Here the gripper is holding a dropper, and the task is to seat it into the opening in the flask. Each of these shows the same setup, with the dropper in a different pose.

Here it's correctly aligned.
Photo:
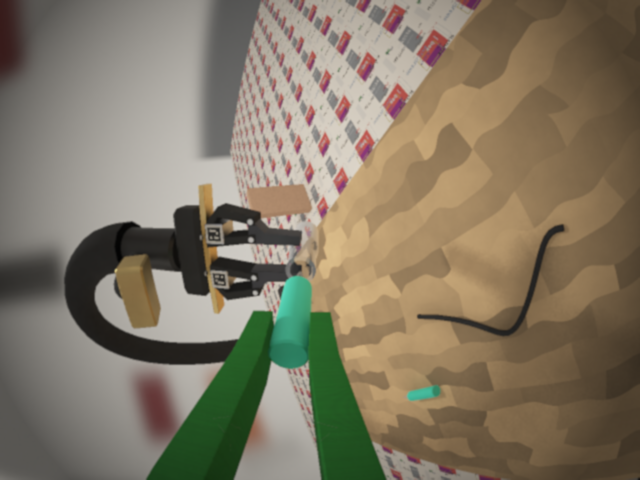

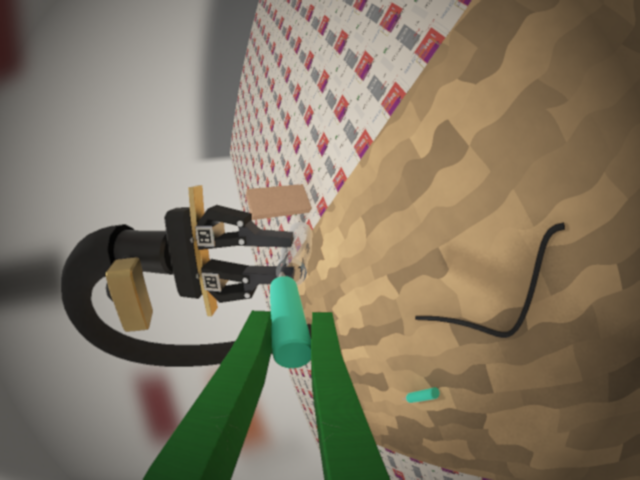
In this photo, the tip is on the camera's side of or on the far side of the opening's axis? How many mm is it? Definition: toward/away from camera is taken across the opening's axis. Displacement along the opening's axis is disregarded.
2.2 mm to the far side
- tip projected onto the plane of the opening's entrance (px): (281, 272)
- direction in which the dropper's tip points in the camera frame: [-0.18, -0.27, 0.95]
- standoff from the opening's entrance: 0.4 mm

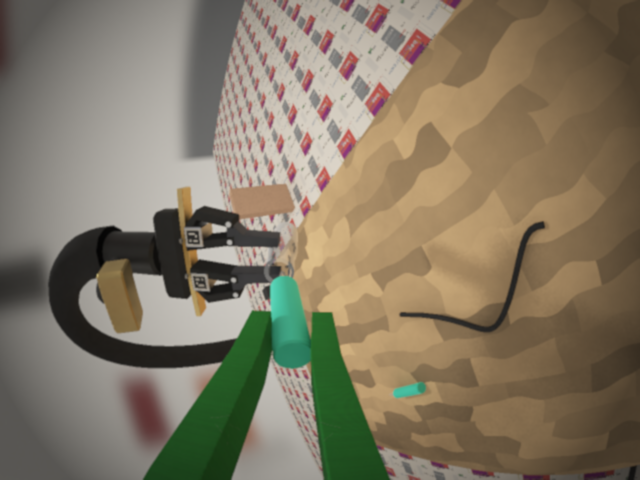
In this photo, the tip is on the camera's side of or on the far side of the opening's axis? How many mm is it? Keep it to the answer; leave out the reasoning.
2.3 mm to the camera's side
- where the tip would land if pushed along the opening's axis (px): (282, 269)
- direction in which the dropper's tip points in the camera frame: [-0.17, -0.28, 0.95]
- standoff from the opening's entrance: 4.7 mm

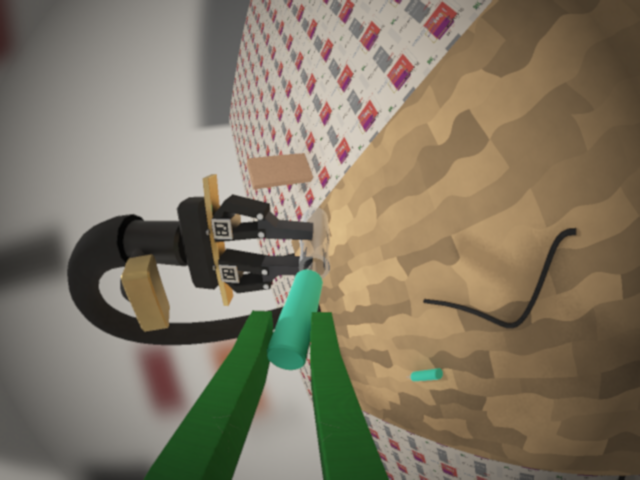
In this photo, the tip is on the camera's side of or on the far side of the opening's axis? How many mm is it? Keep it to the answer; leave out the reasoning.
4.7 mm to the camera's side
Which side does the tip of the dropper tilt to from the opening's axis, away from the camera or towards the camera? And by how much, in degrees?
0°
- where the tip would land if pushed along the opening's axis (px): (314, 262)
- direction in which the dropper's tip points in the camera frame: [0.14, -0.39, 0.91]
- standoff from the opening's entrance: 1.0 mm

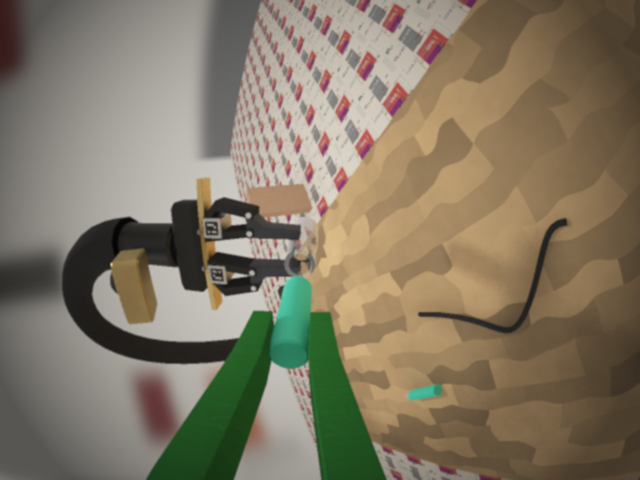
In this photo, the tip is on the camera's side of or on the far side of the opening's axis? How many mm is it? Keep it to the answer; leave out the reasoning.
5.7 mm to the far side
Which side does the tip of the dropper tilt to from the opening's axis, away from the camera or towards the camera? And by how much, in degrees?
0°
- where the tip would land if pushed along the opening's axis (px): (300, 271)
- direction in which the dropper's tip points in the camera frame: [0.00, -0.27, 0.96]
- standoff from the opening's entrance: 1.9 mm

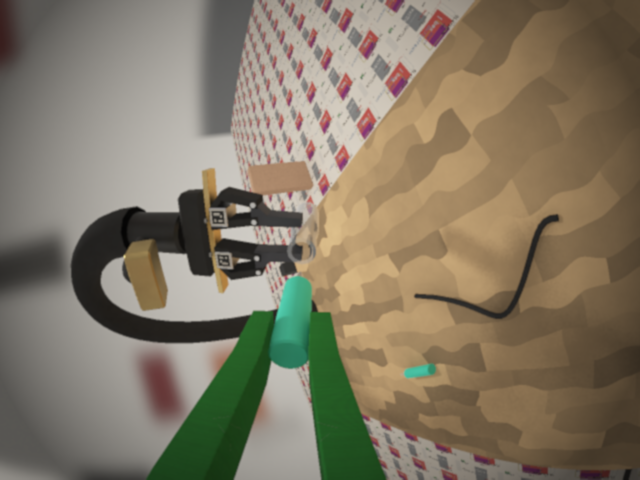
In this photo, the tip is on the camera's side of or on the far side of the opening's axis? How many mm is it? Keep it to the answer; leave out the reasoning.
8.2 mm to the far side
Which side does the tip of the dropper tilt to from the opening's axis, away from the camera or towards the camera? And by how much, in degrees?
5° away
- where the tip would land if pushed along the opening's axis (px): (301, 260)
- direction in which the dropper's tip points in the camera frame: [0.00, -0.27, 0.96]
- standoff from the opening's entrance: 18.9 mm

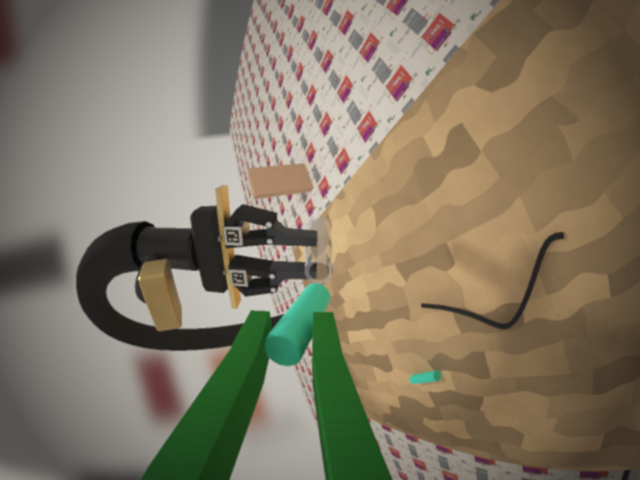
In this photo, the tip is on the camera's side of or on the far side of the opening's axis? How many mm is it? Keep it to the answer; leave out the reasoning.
0.1 mm to the camera's side
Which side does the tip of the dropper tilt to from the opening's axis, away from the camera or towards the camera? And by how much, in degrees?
12° away
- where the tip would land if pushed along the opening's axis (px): (324, 271)
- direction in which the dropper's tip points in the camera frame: [0.24, -0.16, 0.96]
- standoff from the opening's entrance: 17.9 mm
